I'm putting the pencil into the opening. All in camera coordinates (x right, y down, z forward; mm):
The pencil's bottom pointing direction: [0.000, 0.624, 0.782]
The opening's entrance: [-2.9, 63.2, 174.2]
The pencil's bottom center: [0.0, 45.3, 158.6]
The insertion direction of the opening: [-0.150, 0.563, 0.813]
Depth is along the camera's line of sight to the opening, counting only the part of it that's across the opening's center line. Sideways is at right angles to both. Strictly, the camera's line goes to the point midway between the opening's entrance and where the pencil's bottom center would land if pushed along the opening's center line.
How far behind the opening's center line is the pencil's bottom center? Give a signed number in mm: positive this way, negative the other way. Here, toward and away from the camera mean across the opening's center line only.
+5.1
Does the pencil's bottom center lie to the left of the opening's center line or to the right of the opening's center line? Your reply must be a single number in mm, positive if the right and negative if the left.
-3.0
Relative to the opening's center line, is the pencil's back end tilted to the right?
No
